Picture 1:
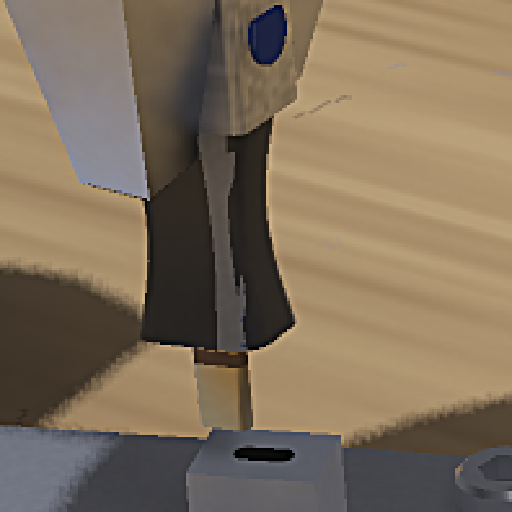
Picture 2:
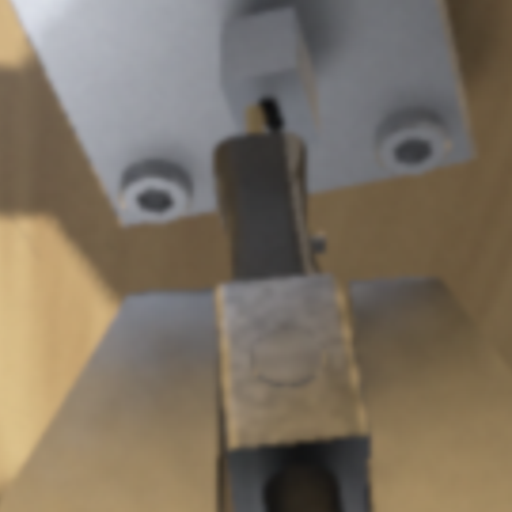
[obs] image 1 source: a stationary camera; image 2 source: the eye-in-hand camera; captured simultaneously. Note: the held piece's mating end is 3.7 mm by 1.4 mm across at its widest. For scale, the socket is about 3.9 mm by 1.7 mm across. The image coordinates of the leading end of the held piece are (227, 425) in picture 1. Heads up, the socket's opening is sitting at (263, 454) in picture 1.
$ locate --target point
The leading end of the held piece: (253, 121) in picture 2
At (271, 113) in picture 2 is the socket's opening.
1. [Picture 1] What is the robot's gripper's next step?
Tilt the held piece's tail end 6° to the near side, pivoting on its tip. Roll it 12° counterclockwise, as seen from its tail end. Shift the held piece 2.1 mm right. Then slide it straight in.
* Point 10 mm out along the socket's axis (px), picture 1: (252, 314)
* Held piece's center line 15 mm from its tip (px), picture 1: (205, 202)
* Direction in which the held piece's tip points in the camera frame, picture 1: [0.05, 0.95, 0.32]
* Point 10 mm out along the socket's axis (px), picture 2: (273, 207)
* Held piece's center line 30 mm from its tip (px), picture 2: (295, 448)
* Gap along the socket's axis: 2.5 mm
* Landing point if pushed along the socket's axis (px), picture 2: (253, 99)
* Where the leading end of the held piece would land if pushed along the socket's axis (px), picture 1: (230, 459)
